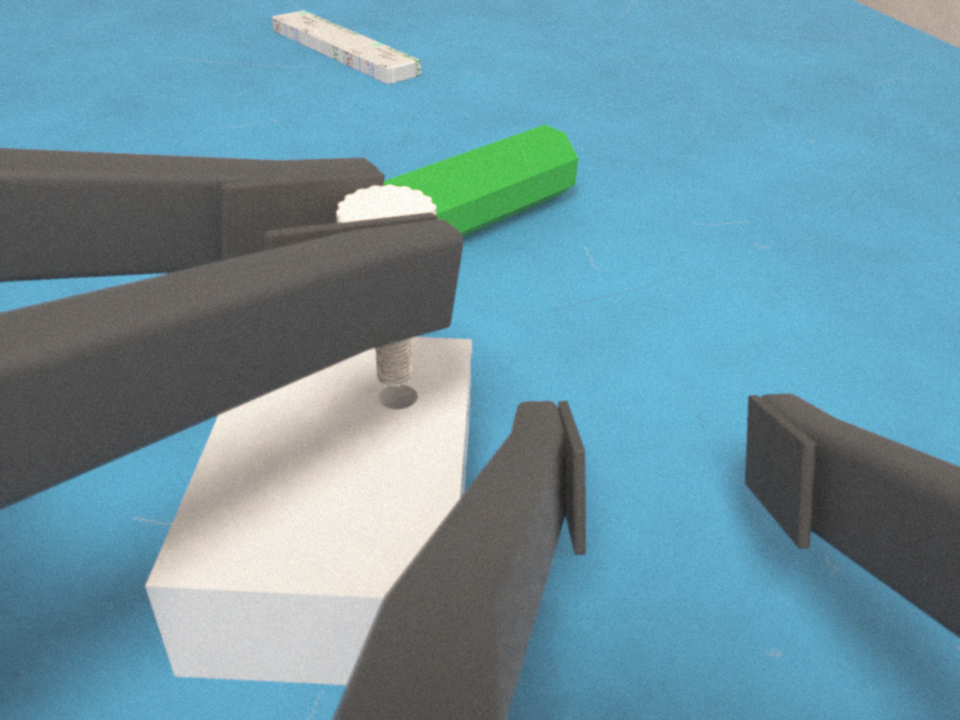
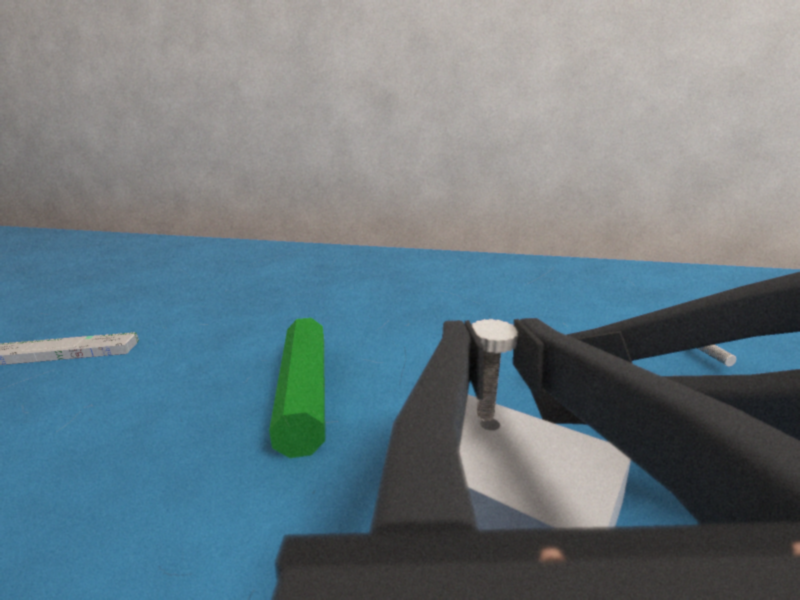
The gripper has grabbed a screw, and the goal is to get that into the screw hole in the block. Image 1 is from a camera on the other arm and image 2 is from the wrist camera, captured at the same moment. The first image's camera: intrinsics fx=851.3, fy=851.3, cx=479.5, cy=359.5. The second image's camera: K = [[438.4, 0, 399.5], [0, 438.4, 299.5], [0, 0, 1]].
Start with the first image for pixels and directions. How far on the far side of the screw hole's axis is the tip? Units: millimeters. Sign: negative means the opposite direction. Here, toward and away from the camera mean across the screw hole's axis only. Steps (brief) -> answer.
The first image: tip at (394, 375), screw hole at (398, 396)
The second image: tip at (485, 415), screw hole at (490, 424)
Let g be the gap along the axis, d the offset away from the first image's camera, and s the offset to the right in the first image
s ≈ -0.7 mm
In the first image it looks 4.8 mm out along the axis: 0.77 g + 0.64 d = 4.8
In the second image it looks -2.3 mm across the axis (right is positive): -0.96 d + 0.26 s = -2.3
Solving: g = 4.4 mm, d = 2.2 mm
Answer: 2.2
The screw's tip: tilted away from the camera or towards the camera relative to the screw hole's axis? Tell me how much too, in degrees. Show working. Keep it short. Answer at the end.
If it were straight, the screw would be seen about 52° from end-on
It's seen about 49° from end-on
Its rear end leans 52 - 49 = 3° towards the camera, so its tip points away from the camera
Answer: Away, 3°
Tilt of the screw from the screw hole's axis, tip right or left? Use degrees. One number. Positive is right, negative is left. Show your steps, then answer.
Tip at (394, 375)
30 mm back along its center line: (389, 264)
If it were straight, that would be at (389, 260)
The difference has a component of 0.7 px left
At about 4.91 px/mm, that's 0.7 / 4.91 = 0.1 mm
Its rear end leans asin(0.1 / 30) = 0° that way
Answer: 0
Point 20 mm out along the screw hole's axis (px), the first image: (395, 324)
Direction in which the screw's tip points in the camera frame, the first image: [-0.03, 0.76, 0.64]
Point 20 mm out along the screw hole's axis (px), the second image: (492, 385)
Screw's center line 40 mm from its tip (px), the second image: (493, 335)
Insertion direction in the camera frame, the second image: [0.03, 0.93, 0.36]
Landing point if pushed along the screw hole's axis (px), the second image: (484, 423)
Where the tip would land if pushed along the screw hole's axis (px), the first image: (394, 390)
